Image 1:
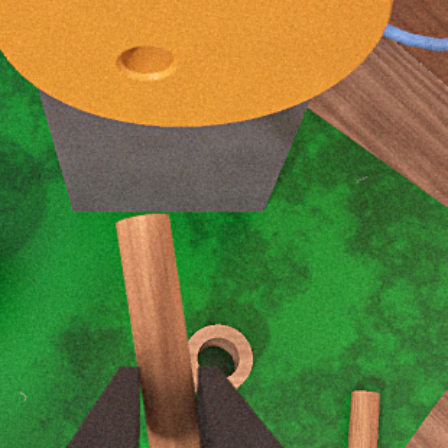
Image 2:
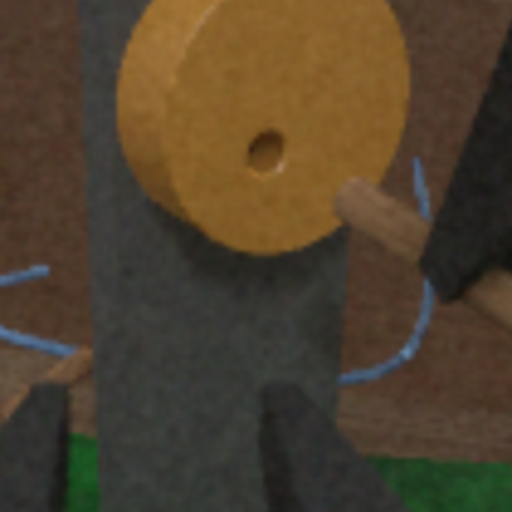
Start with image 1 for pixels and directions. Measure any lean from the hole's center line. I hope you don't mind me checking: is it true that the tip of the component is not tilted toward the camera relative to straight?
No

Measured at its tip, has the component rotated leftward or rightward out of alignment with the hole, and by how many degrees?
Leftward, 9°

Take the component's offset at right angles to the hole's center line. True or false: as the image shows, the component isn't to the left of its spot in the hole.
False

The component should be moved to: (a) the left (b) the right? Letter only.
b
